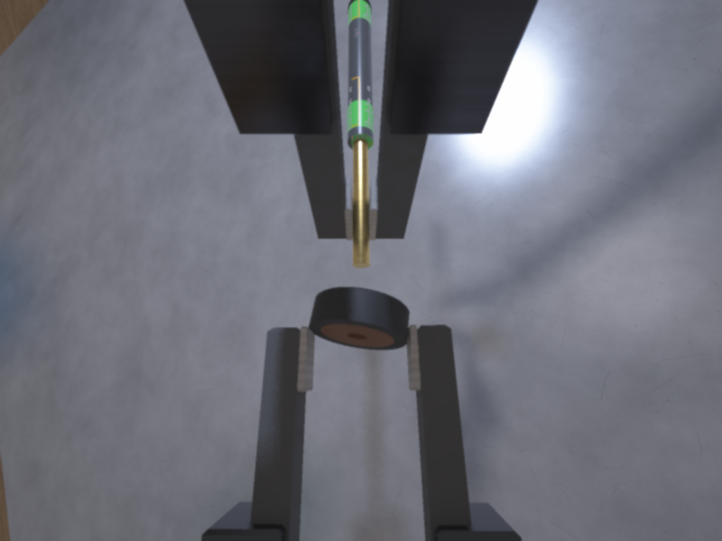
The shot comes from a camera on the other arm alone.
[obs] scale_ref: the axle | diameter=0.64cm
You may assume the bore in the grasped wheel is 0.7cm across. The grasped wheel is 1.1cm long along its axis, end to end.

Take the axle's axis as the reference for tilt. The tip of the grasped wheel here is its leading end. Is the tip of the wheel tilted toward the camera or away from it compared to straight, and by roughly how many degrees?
Away from the camera, 9°
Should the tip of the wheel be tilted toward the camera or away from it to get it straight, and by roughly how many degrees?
Toward the camera, 9°
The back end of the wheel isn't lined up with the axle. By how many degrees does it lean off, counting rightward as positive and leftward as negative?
-9°
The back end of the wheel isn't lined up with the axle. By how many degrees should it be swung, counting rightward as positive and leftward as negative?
+9°
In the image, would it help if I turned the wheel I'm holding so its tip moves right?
No
